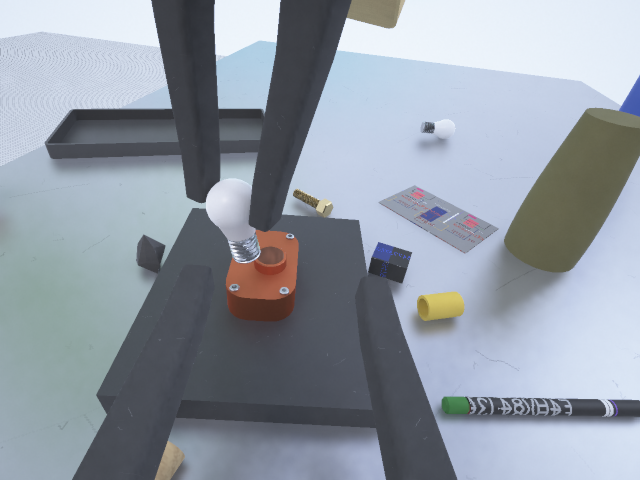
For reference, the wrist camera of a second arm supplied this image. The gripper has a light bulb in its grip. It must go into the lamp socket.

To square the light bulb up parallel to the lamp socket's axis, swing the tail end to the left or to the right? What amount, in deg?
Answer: right, 10°
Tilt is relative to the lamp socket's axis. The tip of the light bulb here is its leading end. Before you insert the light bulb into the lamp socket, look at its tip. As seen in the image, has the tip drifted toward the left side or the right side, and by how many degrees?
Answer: The right side, 10 degrees
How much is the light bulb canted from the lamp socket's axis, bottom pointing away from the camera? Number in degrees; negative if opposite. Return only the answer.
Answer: -3
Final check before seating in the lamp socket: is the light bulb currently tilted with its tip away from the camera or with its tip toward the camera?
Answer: It is tilted with its tip 3° toward the camera.
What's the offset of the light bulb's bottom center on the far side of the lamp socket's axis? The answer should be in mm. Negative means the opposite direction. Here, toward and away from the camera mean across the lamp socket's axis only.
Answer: -8.5
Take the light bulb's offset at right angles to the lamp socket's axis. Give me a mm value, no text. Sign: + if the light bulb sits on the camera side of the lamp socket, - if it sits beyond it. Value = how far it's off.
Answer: 8.5
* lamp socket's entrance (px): (270, 255)
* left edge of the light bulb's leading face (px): (233, 257)
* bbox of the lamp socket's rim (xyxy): [256, 246, 284, 264]
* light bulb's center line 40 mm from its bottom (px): (227, 183)
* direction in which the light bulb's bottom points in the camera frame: [0.11, 0.80, 0.59]
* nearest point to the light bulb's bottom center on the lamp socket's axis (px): (270, 244)
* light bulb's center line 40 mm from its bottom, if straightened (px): (244, 184)
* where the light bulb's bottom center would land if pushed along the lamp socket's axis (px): (247, 266)
